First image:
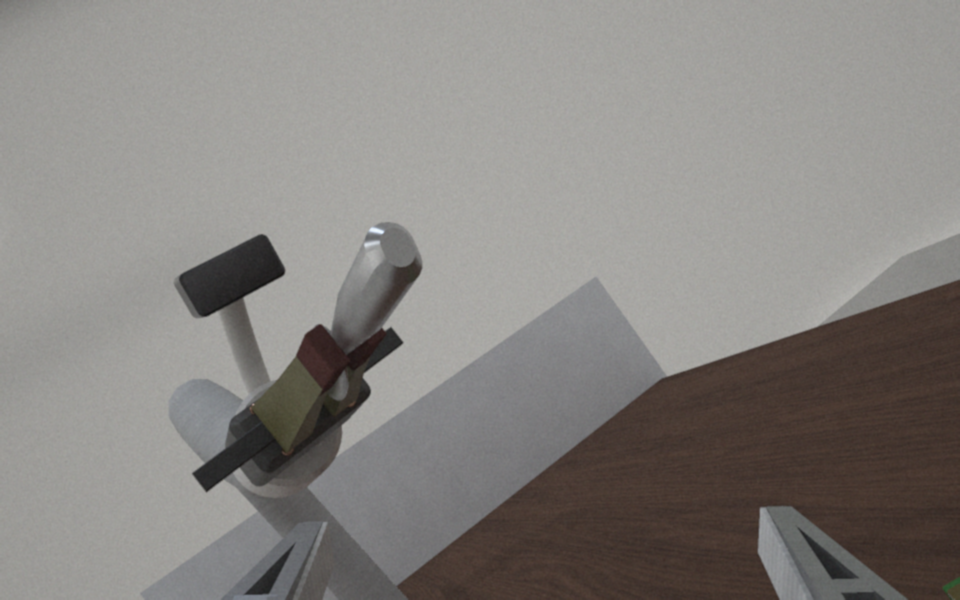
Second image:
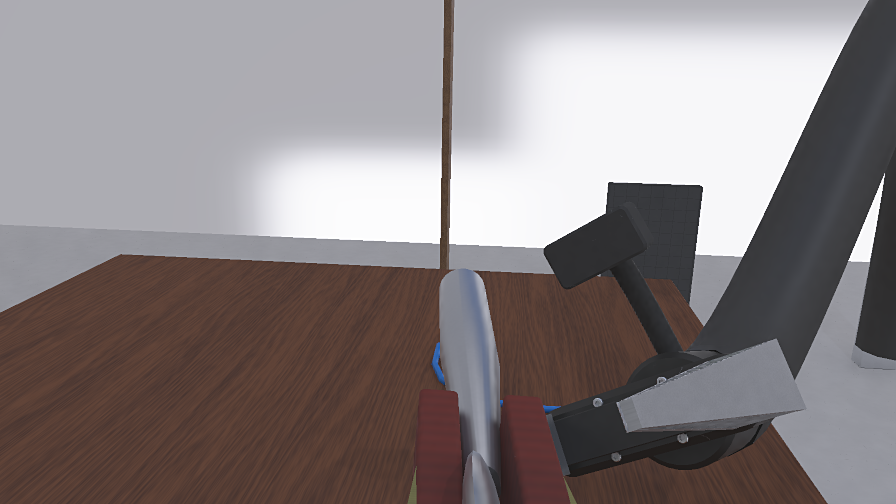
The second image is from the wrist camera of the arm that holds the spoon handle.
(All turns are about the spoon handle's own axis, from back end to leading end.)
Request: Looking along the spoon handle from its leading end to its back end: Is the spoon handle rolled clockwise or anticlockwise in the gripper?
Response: clockwise
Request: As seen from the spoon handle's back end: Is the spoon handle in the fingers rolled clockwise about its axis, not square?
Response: no
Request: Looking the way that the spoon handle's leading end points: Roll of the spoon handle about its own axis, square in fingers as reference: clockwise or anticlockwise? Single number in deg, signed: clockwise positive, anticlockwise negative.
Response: -15
